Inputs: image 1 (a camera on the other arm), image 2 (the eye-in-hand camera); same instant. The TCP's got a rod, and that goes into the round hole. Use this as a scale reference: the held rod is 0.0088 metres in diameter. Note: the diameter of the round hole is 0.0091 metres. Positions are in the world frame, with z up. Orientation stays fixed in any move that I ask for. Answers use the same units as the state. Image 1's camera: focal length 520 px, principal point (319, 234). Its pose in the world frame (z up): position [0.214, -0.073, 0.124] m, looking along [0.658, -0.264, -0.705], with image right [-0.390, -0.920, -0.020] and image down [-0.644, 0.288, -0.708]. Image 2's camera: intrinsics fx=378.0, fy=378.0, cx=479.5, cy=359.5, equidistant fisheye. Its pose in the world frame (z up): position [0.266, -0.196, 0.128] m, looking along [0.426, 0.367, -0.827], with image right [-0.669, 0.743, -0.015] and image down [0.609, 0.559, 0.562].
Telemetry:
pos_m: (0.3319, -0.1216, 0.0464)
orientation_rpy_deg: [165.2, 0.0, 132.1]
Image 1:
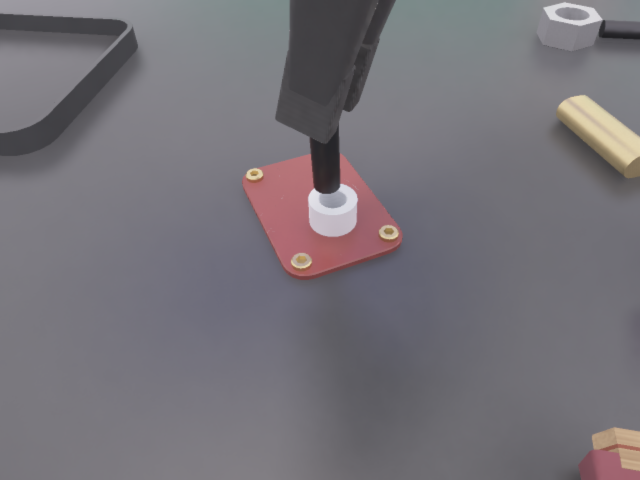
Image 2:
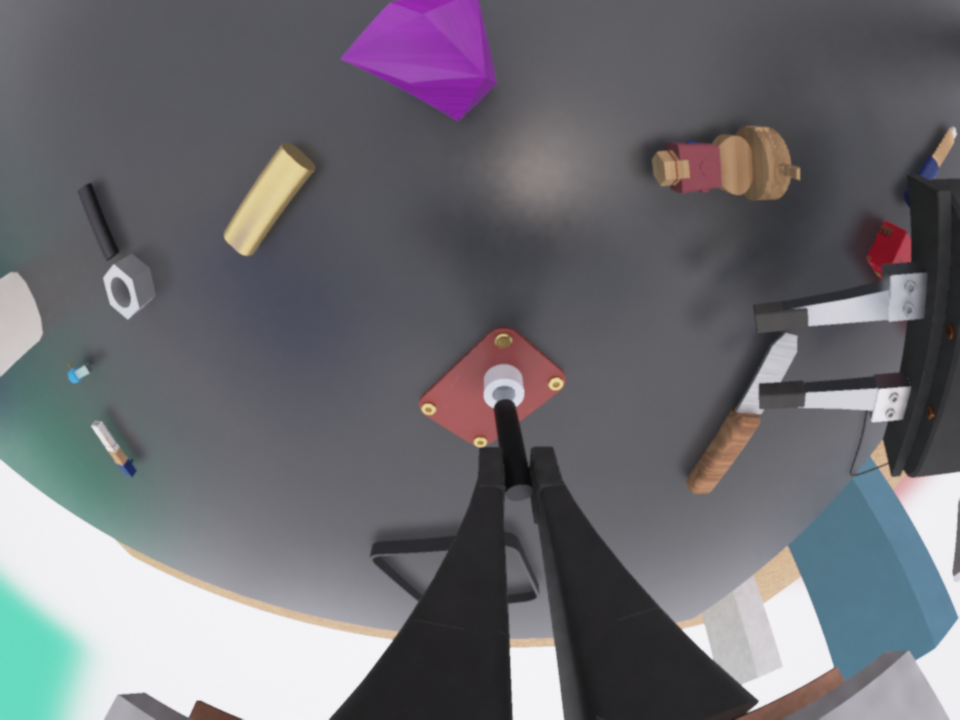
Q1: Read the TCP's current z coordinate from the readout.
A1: 0.0464
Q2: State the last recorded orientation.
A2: [165.2, 0.0, 132.1]
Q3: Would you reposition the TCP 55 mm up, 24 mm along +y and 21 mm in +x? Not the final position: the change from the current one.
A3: (0.0210, 0.0240, 0.0550)
